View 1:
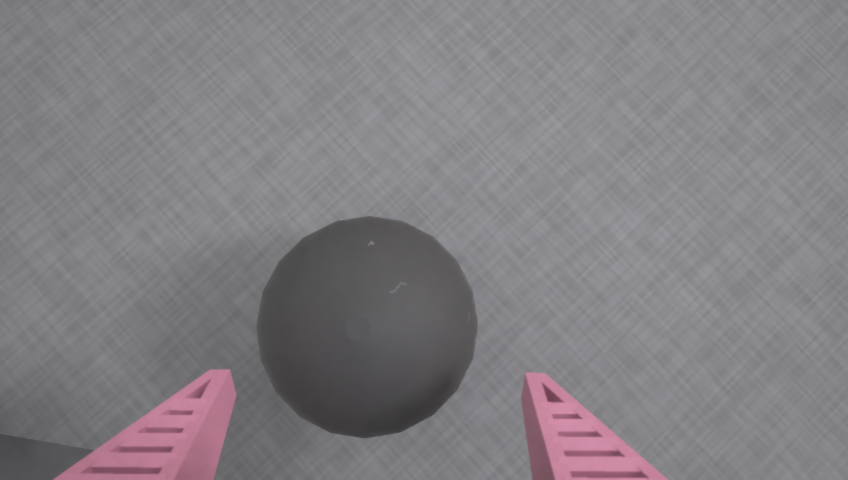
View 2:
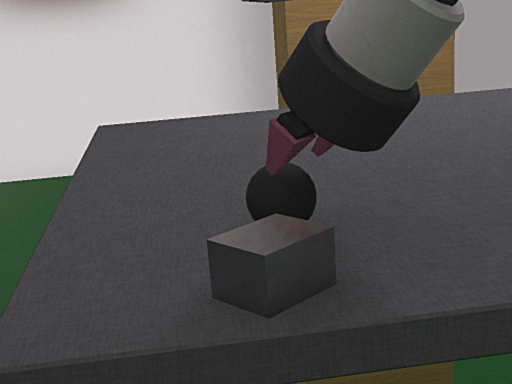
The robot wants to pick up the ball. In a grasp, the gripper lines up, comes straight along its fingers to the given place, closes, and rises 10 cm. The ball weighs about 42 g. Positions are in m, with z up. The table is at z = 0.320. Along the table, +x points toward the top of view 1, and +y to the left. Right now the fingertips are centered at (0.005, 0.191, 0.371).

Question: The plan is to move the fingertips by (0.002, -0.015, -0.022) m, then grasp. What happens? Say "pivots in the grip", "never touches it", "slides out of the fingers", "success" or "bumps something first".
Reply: bumps something first
